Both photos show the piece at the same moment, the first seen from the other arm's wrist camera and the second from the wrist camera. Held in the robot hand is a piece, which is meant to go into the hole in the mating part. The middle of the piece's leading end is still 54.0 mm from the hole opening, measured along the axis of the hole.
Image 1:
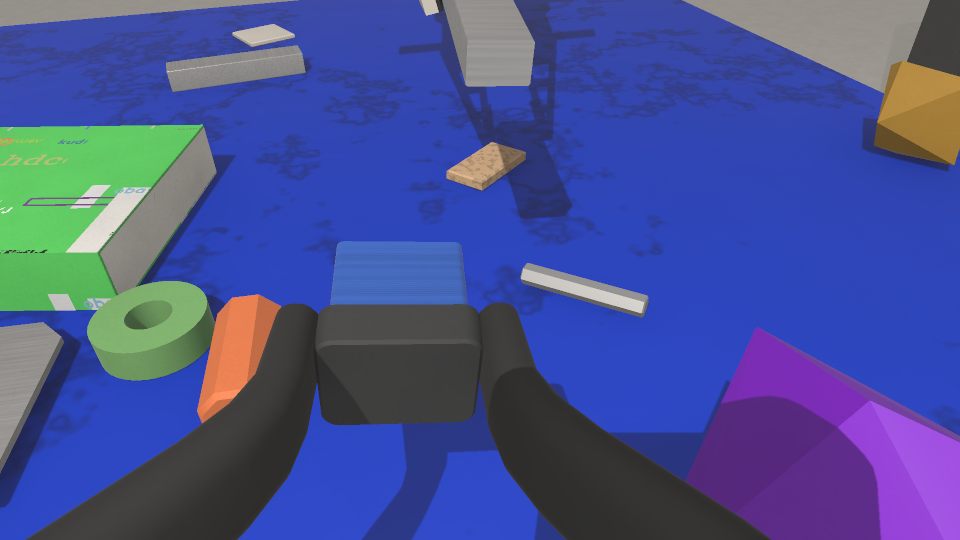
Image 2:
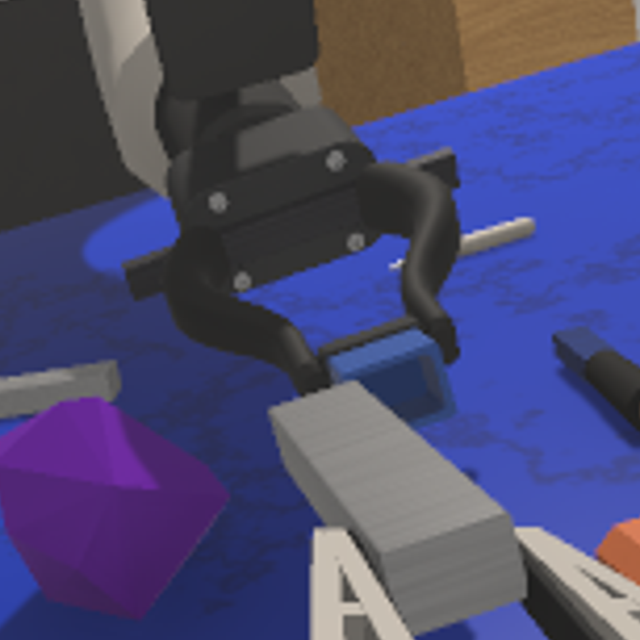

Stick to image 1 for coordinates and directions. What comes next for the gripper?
Swing the piece's back end 3° right, pivoting on its tip. Shift the piece 2.45 cm left and 1.27 cm farther from the camera. Then push it straight in.
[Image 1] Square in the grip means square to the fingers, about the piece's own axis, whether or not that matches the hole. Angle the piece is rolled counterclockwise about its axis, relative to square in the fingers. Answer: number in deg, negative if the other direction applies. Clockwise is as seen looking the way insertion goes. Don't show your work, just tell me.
17
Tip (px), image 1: (499, 63)
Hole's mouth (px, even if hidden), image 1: (399, 278)
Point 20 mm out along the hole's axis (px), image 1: (400, 210)
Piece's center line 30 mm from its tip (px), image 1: (481, 15)
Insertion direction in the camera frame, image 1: [0.09, 0.66, -0.74]
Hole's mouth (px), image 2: (399, 395)
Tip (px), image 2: (320, 424)
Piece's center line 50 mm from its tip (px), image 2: (411, 525)
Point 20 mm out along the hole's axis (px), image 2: (424, 419)
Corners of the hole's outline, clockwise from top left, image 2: (351, 380), (431, 352), (448, 409), (368, 437)
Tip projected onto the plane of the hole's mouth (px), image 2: (274, 357)
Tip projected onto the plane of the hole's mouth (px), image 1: (536, 204)
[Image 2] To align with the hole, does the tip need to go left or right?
Right
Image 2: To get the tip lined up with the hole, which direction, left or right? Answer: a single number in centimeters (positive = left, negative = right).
-2.64
